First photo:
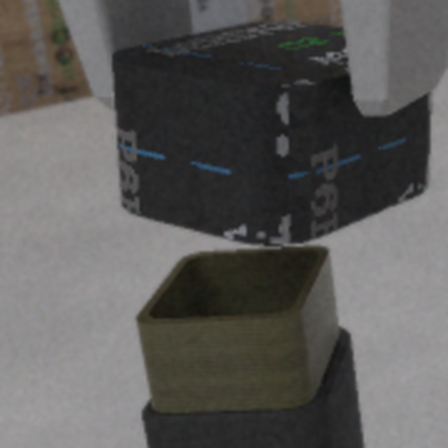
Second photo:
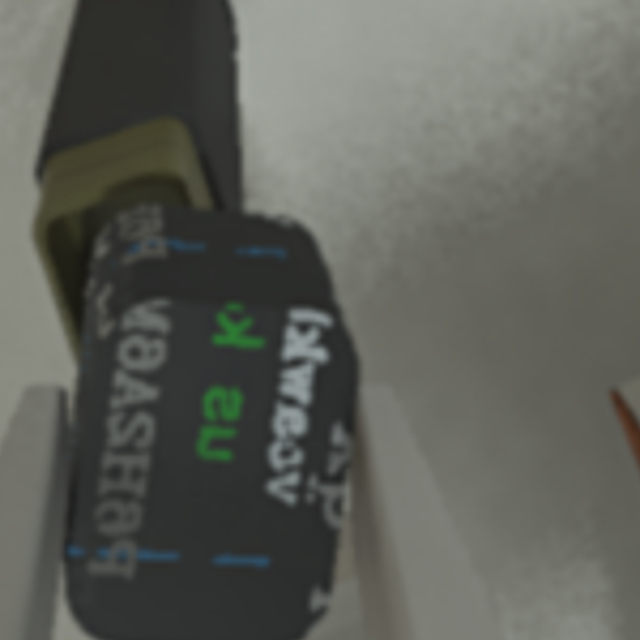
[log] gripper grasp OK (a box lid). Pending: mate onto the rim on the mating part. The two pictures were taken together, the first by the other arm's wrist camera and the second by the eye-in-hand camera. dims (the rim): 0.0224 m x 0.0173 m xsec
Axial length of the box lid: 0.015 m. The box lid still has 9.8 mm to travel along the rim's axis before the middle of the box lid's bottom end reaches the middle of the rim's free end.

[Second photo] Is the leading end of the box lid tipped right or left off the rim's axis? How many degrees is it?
Left, 6°
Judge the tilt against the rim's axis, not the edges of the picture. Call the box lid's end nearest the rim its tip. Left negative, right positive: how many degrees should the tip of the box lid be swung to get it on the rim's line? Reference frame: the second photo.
6°
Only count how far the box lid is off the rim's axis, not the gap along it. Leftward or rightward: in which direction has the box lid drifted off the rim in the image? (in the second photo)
Rightward
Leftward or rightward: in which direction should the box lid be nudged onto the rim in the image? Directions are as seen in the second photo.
Leftward
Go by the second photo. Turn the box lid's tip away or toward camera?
toward
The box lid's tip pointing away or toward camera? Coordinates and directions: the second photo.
away
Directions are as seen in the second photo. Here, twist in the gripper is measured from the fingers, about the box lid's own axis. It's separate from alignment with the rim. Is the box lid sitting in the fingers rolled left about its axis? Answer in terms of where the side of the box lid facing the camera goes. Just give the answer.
No
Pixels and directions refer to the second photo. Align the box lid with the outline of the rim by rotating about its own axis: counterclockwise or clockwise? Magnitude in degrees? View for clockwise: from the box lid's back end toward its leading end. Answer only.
Counterclockwise, 27°
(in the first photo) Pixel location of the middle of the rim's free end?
[237, 282]
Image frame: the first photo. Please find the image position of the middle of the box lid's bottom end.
[279, 195]
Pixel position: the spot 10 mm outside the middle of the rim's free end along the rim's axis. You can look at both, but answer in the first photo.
[223, 192]
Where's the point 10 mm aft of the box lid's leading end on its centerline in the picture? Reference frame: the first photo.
[278, 98]
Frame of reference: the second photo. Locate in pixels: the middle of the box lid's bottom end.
[197, 356]
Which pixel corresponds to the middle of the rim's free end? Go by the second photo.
[135, 288]
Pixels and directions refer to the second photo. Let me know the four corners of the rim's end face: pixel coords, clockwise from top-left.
[24, 214], [178, 161], [246, 362], [92, 415]
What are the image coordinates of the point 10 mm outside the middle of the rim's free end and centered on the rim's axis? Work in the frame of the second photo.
[129, 359]
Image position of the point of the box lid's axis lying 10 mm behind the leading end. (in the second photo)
[208, 434]
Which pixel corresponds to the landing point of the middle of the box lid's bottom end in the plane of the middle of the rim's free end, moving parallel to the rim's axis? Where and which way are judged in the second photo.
[198, 287]
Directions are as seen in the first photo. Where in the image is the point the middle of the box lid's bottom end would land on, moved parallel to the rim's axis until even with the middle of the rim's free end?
[291, 285]
